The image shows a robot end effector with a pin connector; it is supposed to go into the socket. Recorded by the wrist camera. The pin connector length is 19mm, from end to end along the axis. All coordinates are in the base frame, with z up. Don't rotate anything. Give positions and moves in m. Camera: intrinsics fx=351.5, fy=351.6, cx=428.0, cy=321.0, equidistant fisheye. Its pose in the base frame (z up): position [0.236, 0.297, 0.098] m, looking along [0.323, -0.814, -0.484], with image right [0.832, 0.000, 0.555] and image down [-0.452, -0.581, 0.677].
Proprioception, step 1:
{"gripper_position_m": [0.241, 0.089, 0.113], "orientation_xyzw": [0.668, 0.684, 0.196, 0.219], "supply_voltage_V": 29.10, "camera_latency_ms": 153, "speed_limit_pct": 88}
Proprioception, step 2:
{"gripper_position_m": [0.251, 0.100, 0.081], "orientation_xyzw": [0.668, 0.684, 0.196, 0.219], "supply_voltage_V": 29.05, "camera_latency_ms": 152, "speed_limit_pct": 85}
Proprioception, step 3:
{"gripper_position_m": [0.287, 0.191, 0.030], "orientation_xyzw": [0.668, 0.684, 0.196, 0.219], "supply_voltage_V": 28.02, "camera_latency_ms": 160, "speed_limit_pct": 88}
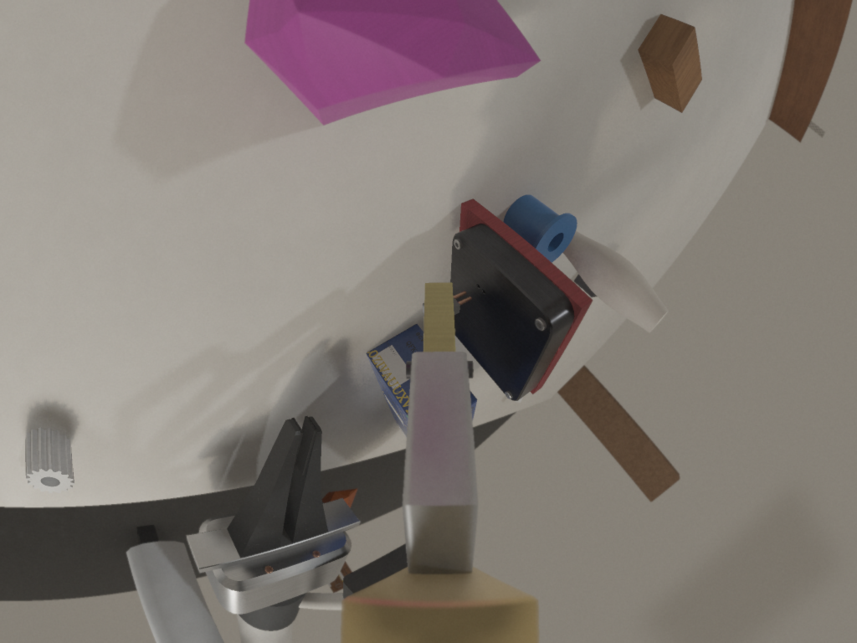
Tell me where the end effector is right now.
[0.287, 0.191, 0.030]

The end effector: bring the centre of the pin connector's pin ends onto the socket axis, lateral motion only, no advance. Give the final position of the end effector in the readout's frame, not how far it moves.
[0.287, 0.188, 0.028]
